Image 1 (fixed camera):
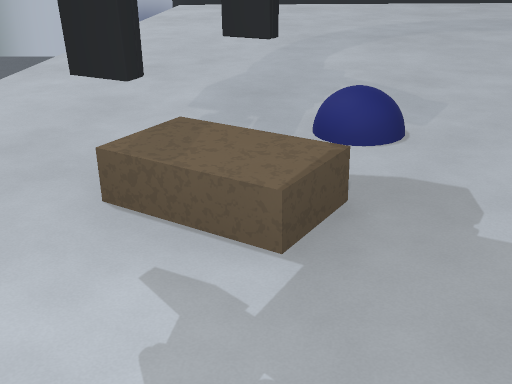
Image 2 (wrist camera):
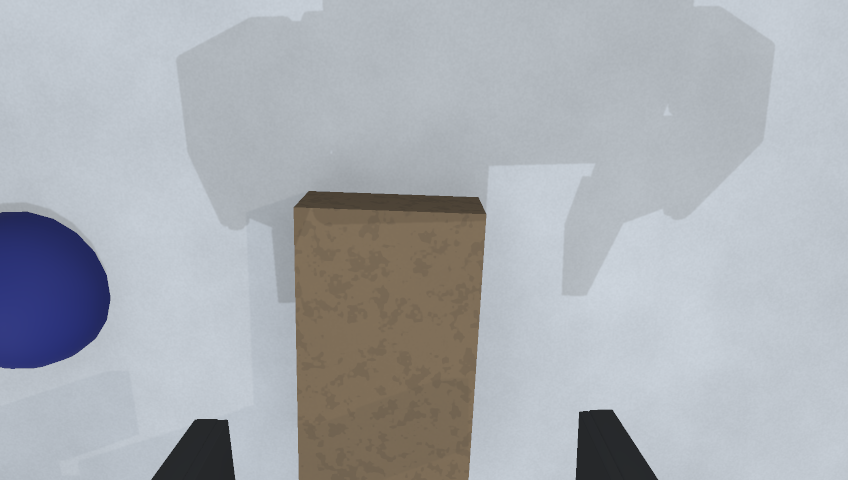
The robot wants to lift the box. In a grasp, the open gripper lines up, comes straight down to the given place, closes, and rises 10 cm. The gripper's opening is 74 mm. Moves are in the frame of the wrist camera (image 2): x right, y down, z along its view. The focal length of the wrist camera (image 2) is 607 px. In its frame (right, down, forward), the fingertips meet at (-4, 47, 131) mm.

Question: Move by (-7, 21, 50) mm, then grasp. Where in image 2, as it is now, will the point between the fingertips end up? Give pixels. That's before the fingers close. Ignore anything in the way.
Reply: (387, 469)

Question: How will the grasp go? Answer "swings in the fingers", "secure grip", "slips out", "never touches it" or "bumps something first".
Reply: secure grip
